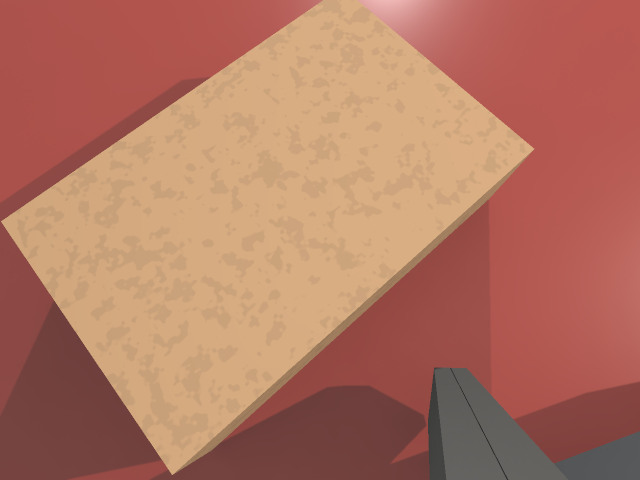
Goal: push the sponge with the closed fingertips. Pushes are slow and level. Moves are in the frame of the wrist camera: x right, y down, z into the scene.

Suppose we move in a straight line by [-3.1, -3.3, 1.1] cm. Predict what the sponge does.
It slides along with almost no turn.
